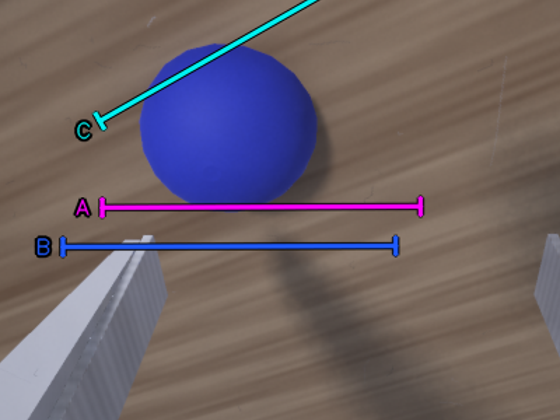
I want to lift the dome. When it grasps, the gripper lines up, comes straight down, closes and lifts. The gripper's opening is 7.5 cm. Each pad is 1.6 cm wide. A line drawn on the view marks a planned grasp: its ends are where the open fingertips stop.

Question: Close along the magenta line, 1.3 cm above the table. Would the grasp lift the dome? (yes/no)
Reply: no
